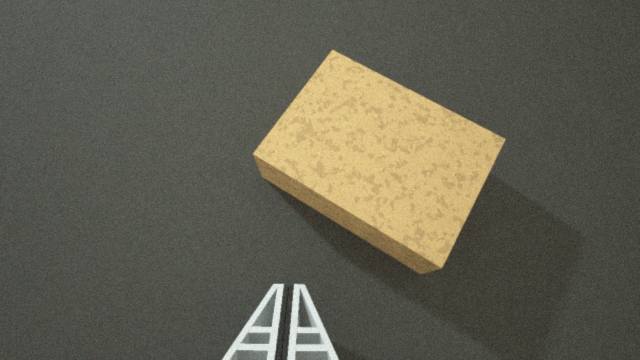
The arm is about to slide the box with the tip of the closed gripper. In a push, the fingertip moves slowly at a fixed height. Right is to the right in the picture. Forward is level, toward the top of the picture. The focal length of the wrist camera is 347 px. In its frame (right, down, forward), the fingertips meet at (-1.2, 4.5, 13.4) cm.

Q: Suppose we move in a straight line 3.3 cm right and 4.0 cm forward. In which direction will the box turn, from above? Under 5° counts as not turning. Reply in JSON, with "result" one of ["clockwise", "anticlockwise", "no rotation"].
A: {"result": "anticlockwise"}
